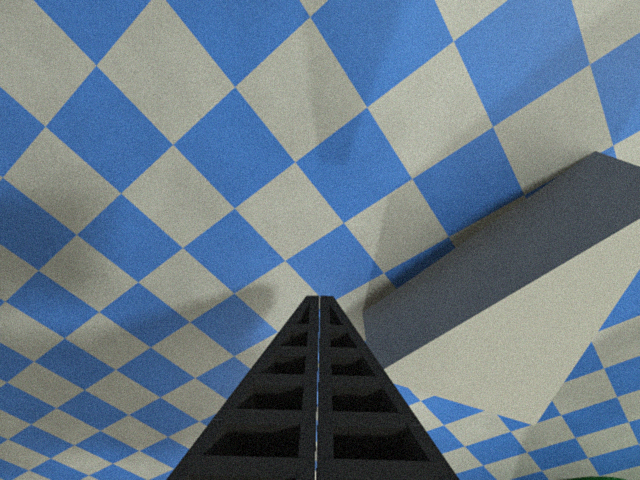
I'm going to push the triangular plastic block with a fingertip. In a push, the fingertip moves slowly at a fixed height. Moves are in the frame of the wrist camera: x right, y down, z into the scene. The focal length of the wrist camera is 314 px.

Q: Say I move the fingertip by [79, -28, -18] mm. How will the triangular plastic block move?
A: It slides, and turns clockwise by about 10° (seen from above).

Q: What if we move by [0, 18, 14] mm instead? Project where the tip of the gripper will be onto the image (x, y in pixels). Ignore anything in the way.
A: [319, 351]

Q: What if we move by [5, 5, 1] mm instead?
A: [335, 325]

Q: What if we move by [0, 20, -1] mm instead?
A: [319, 374]

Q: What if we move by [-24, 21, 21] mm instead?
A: [254, 353]

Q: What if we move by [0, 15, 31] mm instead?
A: [319, 328]

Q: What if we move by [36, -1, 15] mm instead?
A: [421, 295]

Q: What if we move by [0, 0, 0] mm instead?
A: [321, 308]
